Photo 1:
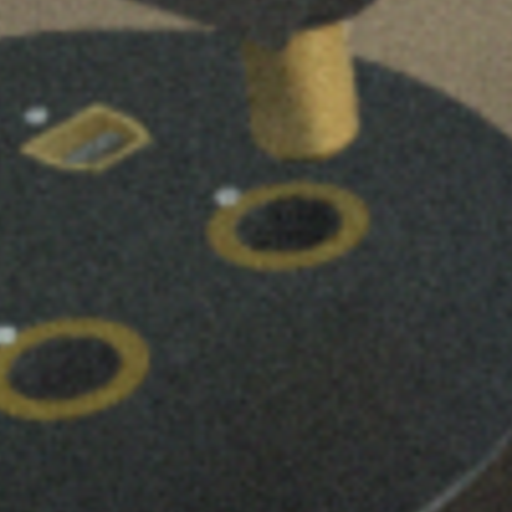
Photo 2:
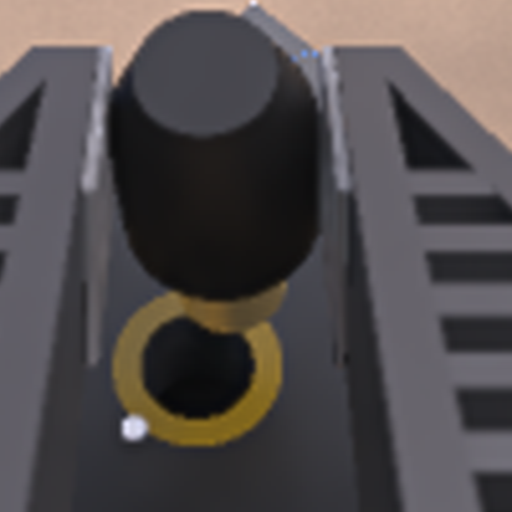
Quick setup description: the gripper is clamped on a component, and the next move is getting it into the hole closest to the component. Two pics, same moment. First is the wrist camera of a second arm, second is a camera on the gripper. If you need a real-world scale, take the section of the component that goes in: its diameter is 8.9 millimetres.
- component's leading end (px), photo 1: [307, 145]
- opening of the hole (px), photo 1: [288, 225]
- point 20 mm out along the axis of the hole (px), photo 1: [264, 24]
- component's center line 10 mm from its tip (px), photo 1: [295, 39]
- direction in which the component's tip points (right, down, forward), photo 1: [0.12, 0.87, 0.47]
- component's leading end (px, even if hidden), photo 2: [232, 288]
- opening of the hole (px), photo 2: [197, 365]
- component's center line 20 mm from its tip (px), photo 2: [217, 173]
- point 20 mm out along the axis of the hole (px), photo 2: [193, 262]
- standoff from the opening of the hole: 9.6 mm
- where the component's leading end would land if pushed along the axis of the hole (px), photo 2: [232, 336]
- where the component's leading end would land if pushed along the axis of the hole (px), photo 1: [318, 240]
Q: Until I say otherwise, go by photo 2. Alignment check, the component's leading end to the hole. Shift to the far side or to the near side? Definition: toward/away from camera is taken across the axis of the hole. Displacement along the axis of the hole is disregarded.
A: near side
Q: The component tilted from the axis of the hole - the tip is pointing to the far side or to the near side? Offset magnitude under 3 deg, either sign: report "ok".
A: ok
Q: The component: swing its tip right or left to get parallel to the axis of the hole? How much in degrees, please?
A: 3 deg left
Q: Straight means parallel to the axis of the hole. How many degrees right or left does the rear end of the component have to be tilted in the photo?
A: 3° right.
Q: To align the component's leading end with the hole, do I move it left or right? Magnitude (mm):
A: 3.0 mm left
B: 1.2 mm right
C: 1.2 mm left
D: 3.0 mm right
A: A
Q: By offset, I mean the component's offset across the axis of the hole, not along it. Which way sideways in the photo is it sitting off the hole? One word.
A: right
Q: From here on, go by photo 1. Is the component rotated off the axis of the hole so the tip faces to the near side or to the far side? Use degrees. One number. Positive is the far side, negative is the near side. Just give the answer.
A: -3
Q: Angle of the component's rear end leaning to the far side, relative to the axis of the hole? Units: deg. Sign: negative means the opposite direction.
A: 3
